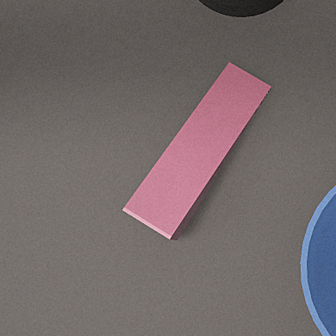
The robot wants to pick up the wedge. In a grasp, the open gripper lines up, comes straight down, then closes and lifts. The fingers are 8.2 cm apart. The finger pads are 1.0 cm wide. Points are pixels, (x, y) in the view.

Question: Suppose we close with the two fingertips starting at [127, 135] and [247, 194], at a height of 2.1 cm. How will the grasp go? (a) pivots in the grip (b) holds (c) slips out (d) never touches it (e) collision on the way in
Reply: b
